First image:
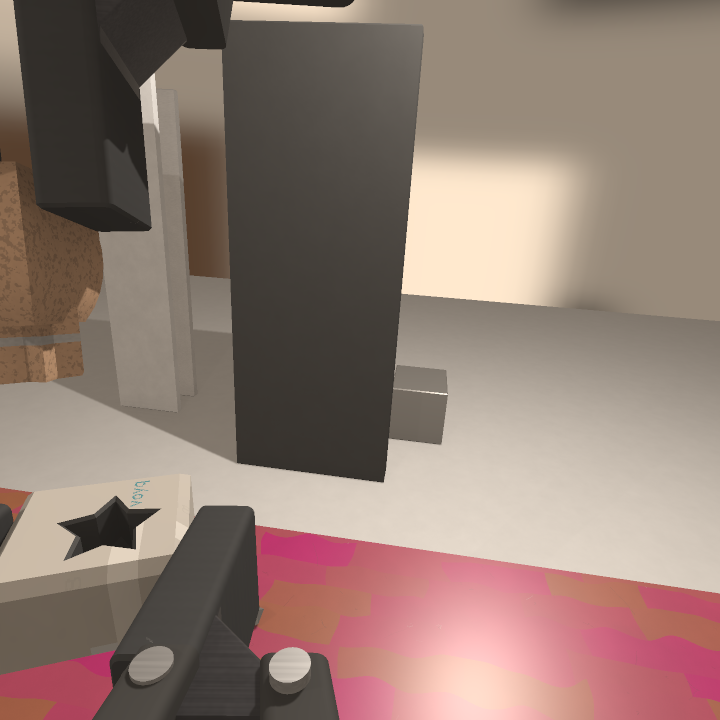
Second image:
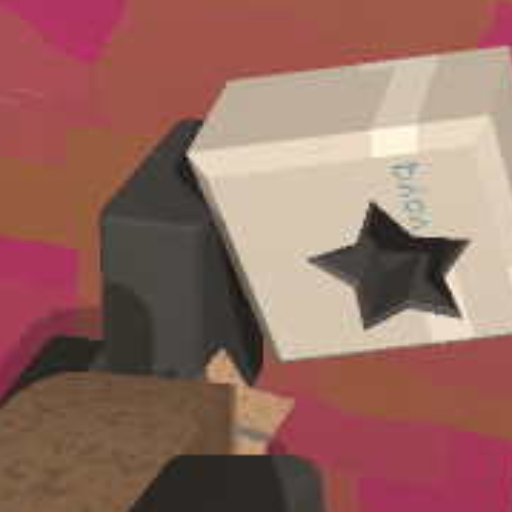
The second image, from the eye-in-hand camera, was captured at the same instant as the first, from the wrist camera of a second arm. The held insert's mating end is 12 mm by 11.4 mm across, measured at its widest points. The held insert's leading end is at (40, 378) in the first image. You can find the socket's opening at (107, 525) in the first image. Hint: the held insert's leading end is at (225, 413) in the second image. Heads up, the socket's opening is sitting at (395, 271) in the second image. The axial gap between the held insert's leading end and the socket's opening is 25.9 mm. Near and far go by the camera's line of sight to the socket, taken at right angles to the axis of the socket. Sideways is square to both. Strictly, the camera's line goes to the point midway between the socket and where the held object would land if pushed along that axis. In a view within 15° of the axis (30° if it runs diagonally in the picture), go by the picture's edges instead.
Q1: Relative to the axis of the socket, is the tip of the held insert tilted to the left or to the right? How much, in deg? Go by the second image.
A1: right, 8°

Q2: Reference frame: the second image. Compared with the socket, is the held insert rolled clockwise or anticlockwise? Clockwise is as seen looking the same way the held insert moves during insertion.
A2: clockwise

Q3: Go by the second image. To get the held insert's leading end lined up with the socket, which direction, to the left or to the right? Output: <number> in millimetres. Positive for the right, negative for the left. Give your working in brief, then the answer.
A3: Tip at (225, 413), socket at (395, 271)
Gap along the axis ≈ 25.9 mm
Pushed straight in, it lands at (302, 230)
Its miss has a component of 101.1 px to the left
Scale that way ≈ 10.25 px/mm
Offset = 101.1 / 10.25 = 9.9 mm
Answer: 9.9

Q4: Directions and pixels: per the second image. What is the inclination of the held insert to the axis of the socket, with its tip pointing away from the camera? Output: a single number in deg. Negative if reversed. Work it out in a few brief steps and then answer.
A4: Tip at (225, 413)
10 mm back along its center line: (176, 478)
If it were straight, that would be at (187, 504)
The difference has a component of 18.8 px nearer to the camera
At about 8.89 px/mm, that's 18.8 / 8.89 = 2.1 mm
Its tail end leans asin(2.1 / 10) = 12° that way, so its tip points further from the camera
Answer: 12

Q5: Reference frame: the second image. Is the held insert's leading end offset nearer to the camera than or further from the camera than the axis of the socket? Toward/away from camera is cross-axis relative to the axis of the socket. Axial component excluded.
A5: nearer

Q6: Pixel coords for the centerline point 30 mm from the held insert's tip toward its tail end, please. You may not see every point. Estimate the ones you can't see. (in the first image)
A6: (18, 189)

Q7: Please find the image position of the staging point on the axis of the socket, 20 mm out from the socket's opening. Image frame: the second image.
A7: (352, 408)

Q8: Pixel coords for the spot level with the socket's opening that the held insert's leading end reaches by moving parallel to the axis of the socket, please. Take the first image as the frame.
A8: (67, 509)
